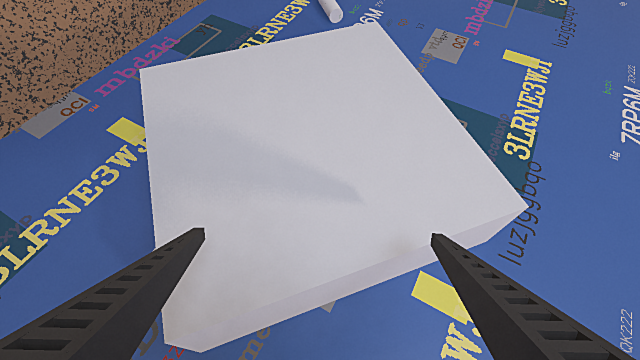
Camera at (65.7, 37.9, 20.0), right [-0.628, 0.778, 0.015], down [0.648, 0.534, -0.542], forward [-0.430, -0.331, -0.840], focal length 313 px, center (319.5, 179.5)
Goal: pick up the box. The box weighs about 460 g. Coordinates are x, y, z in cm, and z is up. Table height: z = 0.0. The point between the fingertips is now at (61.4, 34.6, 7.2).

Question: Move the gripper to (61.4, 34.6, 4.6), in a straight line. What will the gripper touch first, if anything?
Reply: The box
